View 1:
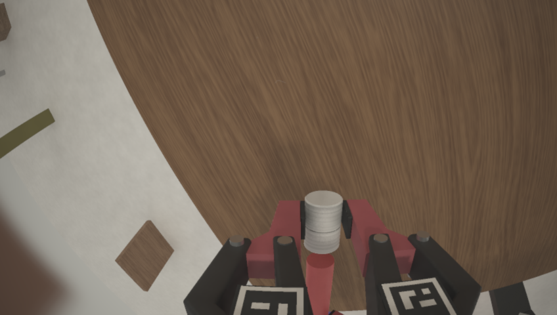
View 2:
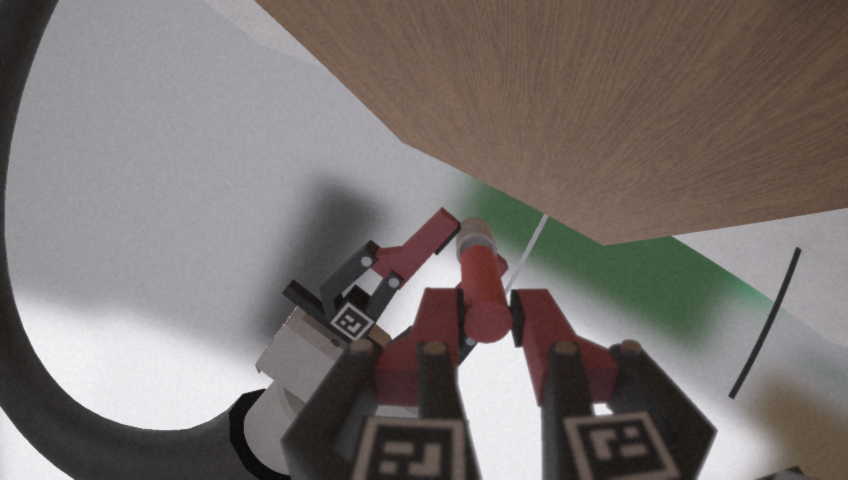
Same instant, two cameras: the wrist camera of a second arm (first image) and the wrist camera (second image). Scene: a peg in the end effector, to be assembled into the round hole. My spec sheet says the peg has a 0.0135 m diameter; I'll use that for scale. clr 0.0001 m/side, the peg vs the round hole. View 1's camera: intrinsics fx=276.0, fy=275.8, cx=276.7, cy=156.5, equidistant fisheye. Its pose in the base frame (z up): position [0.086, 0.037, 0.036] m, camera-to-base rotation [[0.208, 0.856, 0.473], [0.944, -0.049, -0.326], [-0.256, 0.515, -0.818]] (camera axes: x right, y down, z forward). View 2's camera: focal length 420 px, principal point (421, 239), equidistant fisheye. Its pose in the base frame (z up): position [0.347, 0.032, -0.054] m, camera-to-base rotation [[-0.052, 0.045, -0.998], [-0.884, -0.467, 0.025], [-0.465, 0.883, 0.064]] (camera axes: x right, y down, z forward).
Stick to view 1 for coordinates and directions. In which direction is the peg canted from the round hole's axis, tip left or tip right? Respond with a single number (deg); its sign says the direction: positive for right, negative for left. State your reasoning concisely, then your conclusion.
Tip at (320, 259)
30 mm back along its center line: (317, 301)
If it were straight, that would be at (317, 301)
The difference has a component of 0.0 px right
At about 1.85 px/mm, that's 0.0 / 1.85 = 0.0 mm
Its rear end leans asin(0.0 / 30) = 0° that way
Answer: 0

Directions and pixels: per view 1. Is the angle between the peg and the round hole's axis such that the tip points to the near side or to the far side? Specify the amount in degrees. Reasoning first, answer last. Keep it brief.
Tip at (320, 259)
30 mm back along its center line: (317, 301)
If it were straight, that would be at (317, 301)
The difference has a component of 0.0 px to the far side
At about 1.3 px/mm, that's 0.0 / 1.3 = 0.0 mm
Its rear end leans asin(0.0 / 30) = 0° that way
Answer: 0 degrees

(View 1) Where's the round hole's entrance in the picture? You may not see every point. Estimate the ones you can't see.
(321, 244)

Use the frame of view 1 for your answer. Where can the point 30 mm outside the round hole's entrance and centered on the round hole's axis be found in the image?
(318, 289)

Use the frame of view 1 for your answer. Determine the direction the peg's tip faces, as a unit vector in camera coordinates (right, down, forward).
[-0.03, -0.96, -0.29]

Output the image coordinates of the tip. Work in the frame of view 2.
(478, 261)

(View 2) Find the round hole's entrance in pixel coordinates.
(476, 253)

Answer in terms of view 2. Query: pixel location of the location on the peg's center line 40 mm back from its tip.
(486, 313)

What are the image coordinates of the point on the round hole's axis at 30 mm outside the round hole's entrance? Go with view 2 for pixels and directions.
(481, 284)

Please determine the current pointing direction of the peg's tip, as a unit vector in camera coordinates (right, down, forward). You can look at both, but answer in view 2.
[0.06, -0.32, 0.95]

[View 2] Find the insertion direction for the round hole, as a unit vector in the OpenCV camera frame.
[0.06, -0.32, 0.95]

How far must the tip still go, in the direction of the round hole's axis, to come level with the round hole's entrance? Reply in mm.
9.4 mm

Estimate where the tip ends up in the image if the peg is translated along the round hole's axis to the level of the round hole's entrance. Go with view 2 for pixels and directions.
(476, 253)

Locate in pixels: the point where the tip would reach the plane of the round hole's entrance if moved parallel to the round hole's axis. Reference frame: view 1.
(321, 244)
